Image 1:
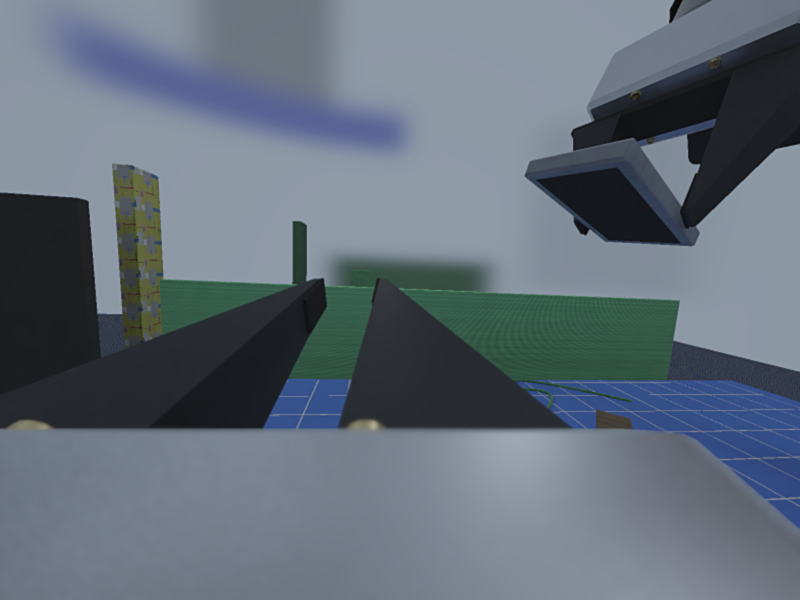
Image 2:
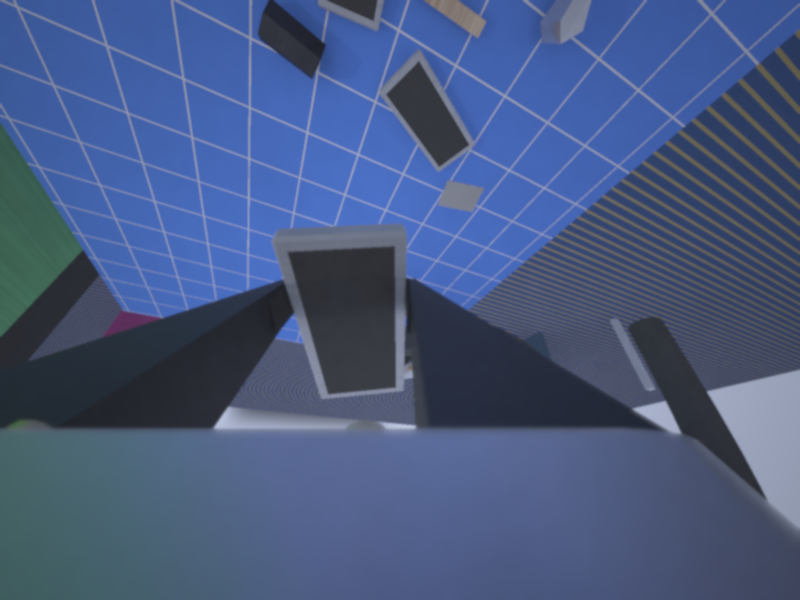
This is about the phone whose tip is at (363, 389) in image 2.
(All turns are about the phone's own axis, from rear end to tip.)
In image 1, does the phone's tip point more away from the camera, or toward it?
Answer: Toward
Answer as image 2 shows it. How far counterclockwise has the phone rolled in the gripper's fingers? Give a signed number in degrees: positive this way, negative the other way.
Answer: 7
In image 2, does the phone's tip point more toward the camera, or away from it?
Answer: Away
